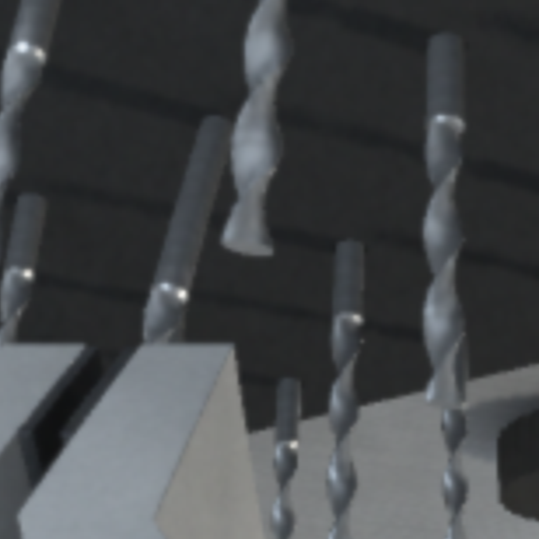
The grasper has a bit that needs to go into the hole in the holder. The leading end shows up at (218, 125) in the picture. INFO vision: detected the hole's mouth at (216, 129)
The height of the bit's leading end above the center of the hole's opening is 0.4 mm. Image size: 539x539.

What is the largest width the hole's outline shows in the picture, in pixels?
38 px
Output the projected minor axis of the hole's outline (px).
23 px
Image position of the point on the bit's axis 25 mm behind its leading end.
(165, 309)
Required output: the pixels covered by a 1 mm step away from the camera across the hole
5.5
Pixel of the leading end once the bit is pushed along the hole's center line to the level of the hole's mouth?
(218, 122)
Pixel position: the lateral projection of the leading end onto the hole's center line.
(216, 132)
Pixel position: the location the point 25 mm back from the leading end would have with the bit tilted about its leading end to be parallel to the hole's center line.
(194, 327)
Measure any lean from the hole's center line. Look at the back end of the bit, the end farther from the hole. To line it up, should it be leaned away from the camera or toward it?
Away
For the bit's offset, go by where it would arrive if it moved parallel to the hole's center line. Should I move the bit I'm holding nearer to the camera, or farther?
I should move it farther.
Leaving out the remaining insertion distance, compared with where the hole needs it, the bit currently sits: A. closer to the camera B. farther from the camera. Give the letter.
A
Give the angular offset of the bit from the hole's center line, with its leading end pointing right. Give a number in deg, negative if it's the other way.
7
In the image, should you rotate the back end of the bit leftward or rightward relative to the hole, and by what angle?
Rightward, 7°
